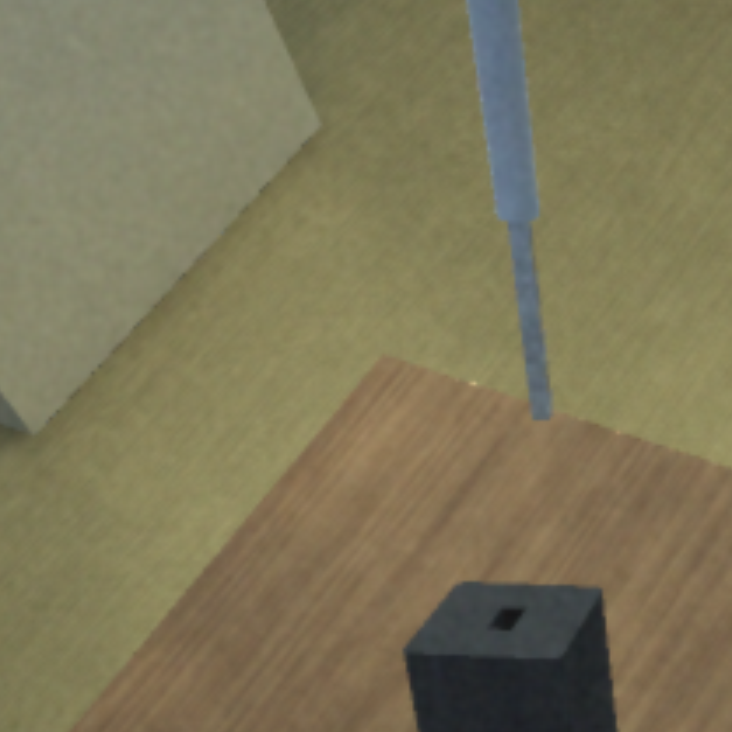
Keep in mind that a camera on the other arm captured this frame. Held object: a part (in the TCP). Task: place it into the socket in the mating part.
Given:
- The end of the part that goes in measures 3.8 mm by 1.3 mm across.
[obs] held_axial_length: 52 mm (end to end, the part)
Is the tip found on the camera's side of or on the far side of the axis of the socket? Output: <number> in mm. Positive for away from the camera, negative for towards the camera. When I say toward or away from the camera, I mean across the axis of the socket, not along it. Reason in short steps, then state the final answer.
Tip at (542, 413), socket at (506, 618)
Gap along the axis ≈ 18.3 mm
Pushed straight in, it lands at (570, 645)
Its miss has a component of 32.1 px towards the camera
Scale that way ≈ 4.85 px/mm
Offset = 32.1 / 4.85 = 6.6 mm
So: -6.6
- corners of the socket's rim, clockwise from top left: (502, 608), (524, 608), (510, 629), (488, 628)
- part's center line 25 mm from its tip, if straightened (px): (495, 26)
